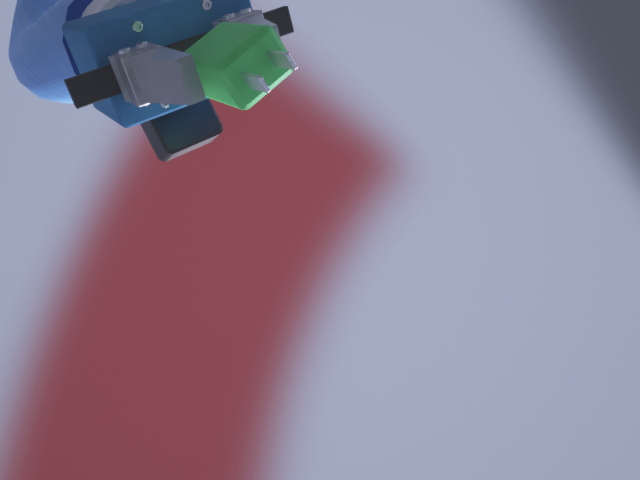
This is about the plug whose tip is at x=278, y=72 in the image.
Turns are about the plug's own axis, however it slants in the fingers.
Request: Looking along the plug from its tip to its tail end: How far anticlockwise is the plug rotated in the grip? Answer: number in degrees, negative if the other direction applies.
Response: 18.6
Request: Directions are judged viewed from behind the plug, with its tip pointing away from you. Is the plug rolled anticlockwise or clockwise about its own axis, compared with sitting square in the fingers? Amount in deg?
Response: 18.6° clockwise
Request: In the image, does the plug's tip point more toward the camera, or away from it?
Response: Toward
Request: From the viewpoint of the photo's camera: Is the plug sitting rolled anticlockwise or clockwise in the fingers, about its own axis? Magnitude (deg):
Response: 18.6° anticlockwise
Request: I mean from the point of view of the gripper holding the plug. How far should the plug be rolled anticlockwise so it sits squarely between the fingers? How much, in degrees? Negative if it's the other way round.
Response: 18.6
